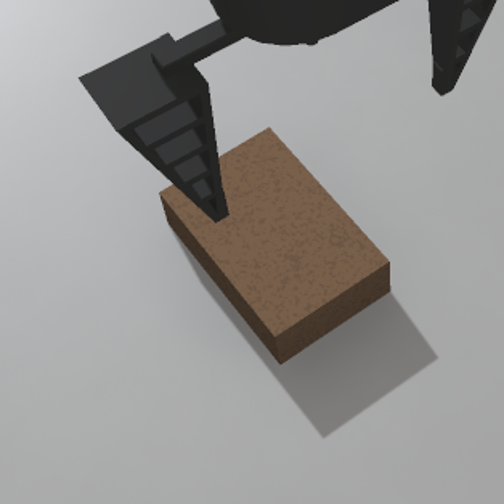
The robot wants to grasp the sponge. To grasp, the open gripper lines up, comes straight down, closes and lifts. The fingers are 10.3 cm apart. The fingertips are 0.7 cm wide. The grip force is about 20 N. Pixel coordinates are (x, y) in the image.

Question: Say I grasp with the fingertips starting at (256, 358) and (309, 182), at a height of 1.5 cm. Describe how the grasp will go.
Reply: A finger hits the sponge on the way in.
